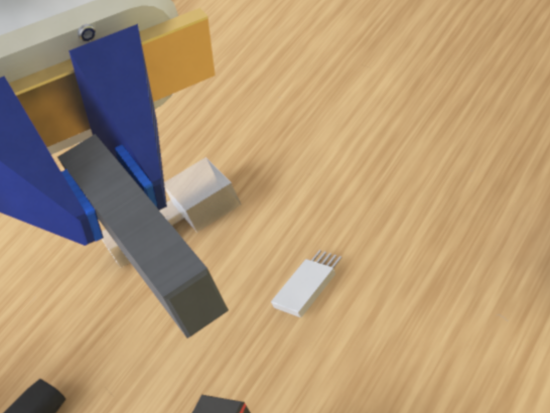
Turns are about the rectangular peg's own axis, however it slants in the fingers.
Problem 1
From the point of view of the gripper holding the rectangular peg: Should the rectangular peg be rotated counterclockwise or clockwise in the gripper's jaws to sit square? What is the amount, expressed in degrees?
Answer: 9° counterclockwise
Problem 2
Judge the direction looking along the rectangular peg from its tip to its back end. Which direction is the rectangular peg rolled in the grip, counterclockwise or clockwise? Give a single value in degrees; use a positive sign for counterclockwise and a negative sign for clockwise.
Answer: 9
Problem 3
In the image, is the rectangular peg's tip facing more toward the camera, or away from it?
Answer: Toward
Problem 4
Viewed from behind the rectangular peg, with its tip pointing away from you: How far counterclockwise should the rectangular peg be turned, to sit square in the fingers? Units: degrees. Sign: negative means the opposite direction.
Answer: 9
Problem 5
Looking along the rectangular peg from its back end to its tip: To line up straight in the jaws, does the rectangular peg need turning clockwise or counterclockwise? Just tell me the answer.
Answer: Counterclockwise
